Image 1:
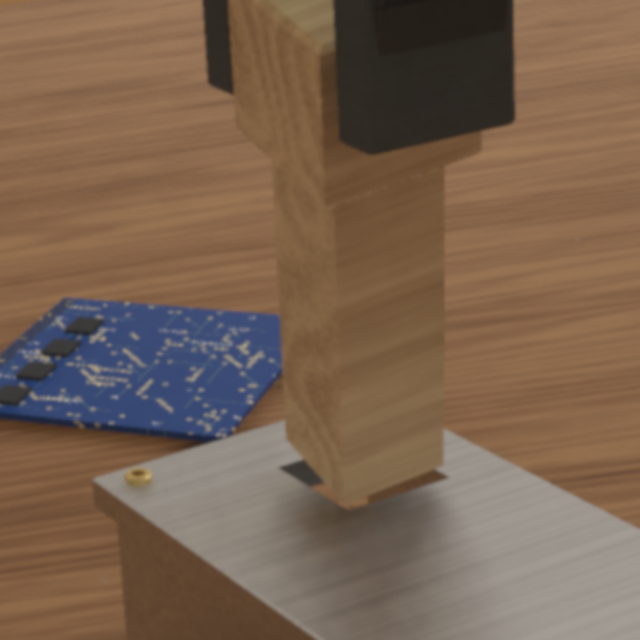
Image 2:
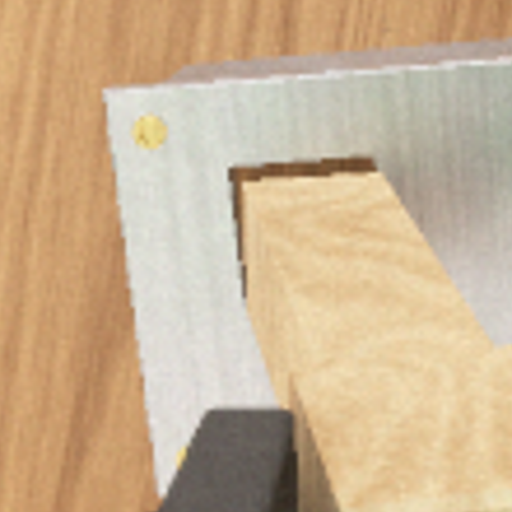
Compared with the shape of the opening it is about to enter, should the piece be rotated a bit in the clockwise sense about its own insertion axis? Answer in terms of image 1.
No
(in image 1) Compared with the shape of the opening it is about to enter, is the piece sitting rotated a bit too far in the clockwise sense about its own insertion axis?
Yes
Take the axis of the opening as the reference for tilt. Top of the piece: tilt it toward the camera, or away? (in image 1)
Away
